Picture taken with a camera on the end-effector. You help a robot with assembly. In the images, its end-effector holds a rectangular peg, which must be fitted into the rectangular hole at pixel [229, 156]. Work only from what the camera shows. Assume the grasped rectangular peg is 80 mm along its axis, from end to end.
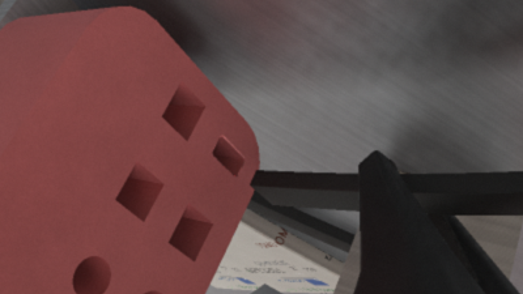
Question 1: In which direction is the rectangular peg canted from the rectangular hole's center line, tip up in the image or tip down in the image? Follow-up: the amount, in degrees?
2° down
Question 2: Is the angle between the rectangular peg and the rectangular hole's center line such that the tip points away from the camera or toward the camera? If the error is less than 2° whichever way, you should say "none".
Away
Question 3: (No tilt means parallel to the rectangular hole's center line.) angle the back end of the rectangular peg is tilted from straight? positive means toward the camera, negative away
+5°
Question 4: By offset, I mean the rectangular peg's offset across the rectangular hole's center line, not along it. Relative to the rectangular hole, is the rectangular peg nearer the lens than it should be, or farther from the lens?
Farther
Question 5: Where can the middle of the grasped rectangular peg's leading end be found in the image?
[263, 187]
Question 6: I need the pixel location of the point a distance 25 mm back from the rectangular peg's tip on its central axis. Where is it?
[356, 192]
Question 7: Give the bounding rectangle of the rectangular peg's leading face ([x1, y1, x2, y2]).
[249, 171, 276, 202]
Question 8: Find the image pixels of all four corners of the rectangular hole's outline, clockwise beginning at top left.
[221, 134], [245, 159], [236, 177], [212, 153]
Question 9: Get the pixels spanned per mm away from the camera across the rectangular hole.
3.0
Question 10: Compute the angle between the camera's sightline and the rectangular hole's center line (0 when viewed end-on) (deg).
49
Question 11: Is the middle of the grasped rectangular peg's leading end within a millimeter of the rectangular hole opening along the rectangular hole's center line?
No
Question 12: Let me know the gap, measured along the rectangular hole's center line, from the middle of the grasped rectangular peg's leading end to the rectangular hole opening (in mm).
5.7
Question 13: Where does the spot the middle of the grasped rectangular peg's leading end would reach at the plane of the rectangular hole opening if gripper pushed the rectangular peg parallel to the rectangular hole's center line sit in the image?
[243, 184]
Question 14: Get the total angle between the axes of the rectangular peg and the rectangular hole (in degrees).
6
